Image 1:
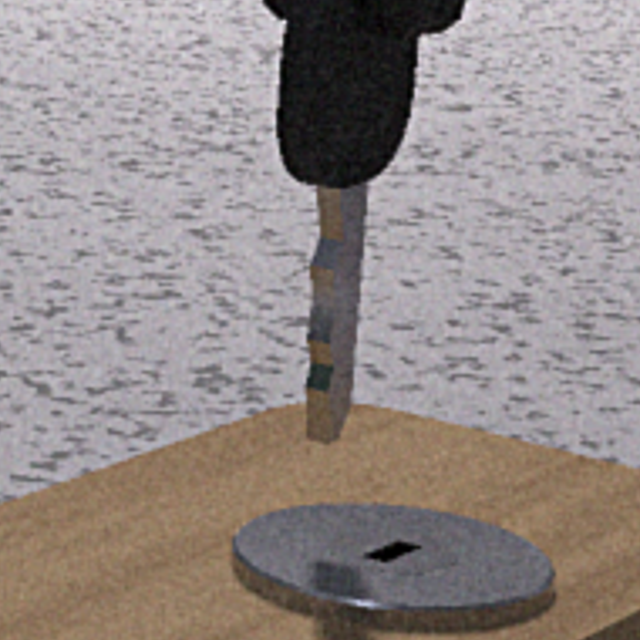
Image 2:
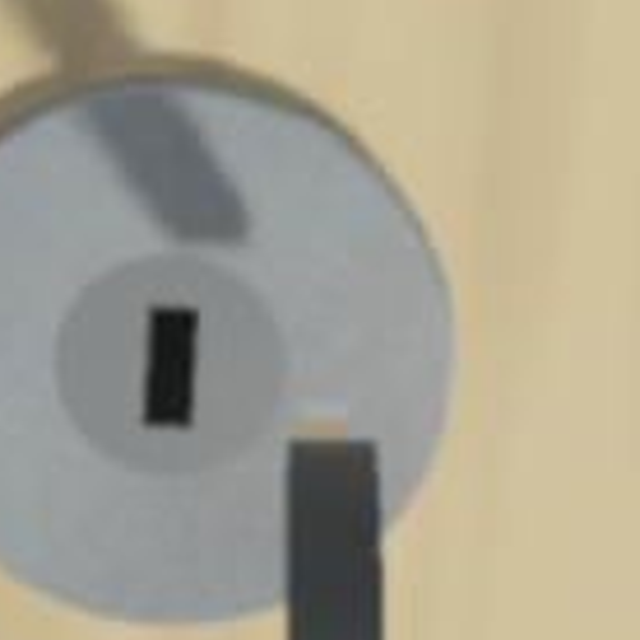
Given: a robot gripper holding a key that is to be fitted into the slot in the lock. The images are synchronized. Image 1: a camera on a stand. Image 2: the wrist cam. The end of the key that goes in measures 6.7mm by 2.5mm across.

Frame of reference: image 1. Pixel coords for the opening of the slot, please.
(392, 552)

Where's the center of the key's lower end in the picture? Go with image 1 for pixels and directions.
(321, 439)

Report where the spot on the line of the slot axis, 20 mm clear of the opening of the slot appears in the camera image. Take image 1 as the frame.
(408, 354)

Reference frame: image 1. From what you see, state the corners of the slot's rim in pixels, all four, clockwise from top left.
(361, 556), (398, 540), (422, 547), (386, 563)

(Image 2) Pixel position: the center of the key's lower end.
(324, 419)

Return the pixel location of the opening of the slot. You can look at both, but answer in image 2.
(170, 367)

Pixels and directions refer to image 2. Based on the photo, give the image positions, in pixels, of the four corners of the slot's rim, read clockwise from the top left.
(148, 304), (199, 307), (192, 428), (142, 425)

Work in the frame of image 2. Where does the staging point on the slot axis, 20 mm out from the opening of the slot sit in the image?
(152, 500)

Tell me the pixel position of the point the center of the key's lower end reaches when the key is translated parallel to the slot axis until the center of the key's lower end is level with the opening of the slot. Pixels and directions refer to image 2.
(322, 358)

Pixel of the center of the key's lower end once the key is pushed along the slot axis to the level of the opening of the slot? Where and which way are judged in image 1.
(314, 534)

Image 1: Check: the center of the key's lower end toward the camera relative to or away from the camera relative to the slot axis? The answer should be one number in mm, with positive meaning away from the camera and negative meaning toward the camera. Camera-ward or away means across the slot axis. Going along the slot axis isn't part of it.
+3.2

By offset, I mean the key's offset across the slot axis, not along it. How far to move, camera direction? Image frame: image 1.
3.2 mm toward the camera.

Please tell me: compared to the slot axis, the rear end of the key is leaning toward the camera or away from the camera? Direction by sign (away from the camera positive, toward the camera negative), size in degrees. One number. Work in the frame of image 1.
0

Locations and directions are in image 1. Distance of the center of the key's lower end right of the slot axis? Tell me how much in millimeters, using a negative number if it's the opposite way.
-7.7

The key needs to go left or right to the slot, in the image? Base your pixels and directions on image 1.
Right

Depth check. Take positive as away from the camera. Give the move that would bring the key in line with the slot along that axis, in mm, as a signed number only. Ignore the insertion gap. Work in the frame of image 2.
+1.0

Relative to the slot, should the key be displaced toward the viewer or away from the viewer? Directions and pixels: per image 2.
Away from the viewer

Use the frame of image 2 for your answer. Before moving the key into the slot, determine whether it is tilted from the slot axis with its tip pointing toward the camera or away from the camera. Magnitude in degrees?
0°
